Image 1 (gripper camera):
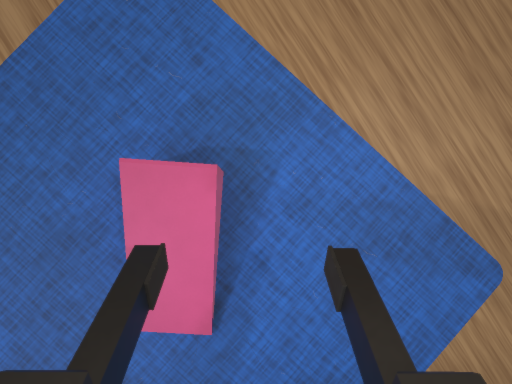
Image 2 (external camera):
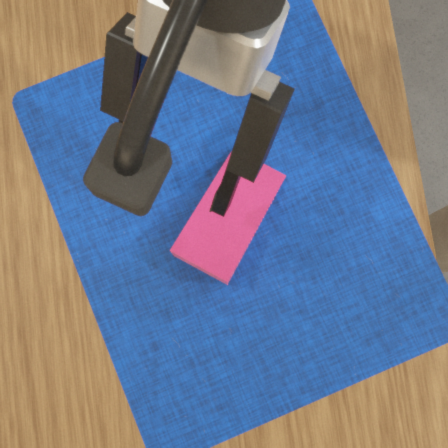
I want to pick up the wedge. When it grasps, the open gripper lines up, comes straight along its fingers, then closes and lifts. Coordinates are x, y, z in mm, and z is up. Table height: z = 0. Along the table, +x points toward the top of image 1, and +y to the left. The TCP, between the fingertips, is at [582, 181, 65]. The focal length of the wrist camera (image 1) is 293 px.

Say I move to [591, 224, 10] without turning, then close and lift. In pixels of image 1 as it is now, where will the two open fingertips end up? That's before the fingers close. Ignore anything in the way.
[119, 223] and [228, 225]

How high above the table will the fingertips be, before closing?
10 mm

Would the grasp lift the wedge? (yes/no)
yes
